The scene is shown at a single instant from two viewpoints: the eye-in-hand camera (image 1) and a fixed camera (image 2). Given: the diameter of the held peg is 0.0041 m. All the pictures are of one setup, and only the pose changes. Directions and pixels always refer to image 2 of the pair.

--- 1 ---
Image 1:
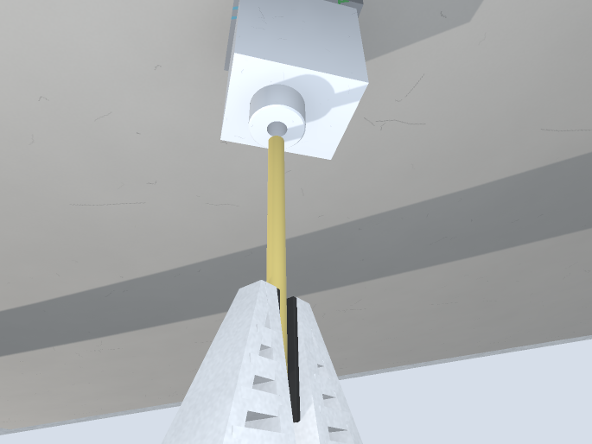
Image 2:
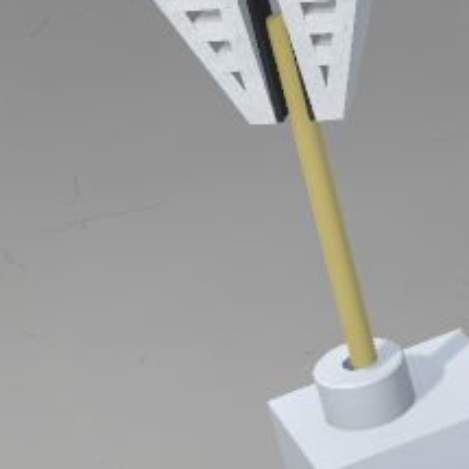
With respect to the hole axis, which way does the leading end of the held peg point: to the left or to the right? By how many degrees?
1° left

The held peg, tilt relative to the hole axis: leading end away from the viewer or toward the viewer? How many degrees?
0°

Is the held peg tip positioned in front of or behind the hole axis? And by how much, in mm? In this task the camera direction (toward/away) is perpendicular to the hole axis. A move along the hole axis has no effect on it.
2.7 mm in front

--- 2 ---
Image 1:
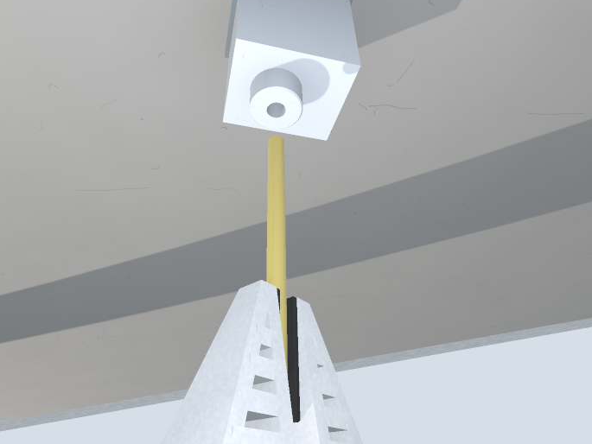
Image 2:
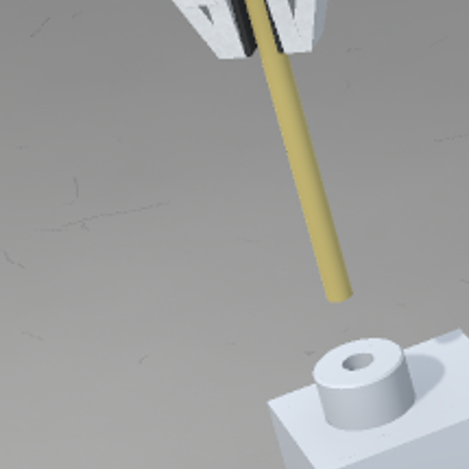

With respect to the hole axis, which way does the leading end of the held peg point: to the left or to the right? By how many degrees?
0°

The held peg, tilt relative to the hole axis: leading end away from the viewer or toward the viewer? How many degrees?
0°

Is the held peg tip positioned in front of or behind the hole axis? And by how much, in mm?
0.0 mm

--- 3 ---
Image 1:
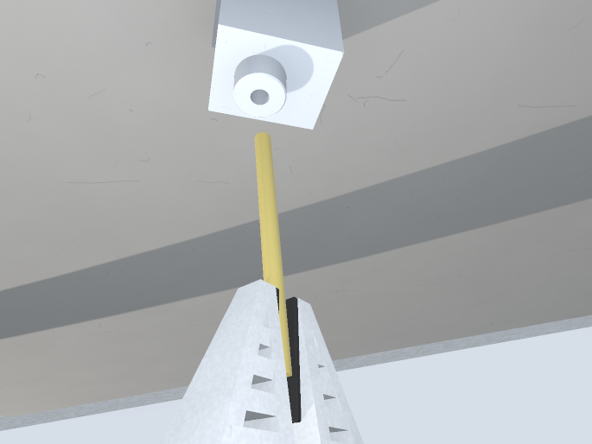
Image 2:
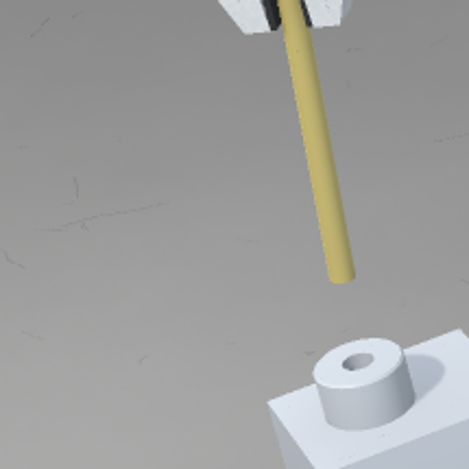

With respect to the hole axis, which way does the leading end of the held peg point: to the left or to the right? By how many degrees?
4° left

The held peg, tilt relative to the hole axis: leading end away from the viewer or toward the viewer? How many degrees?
1° toward

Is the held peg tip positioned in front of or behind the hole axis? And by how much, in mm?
0.1 mm in front

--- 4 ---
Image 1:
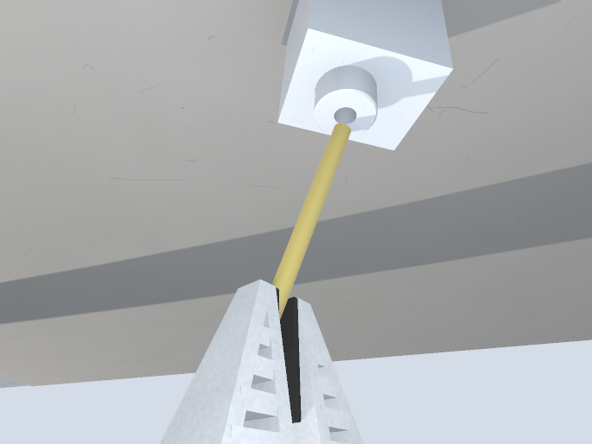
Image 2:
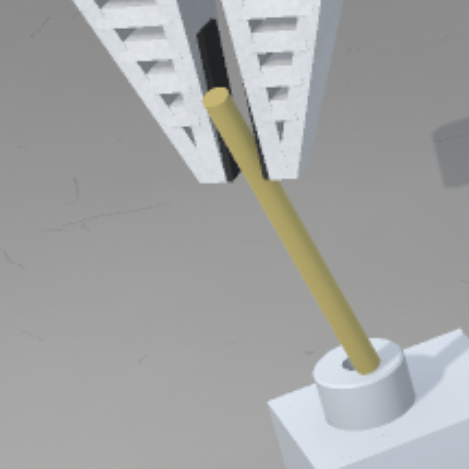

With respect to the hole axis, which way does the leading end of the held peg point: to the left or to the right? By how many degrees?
11° right

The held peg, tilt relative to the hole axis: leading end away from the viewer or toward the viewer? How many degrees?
14° away

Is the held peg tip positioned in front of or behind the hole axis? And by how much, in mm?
3.2 mm in front
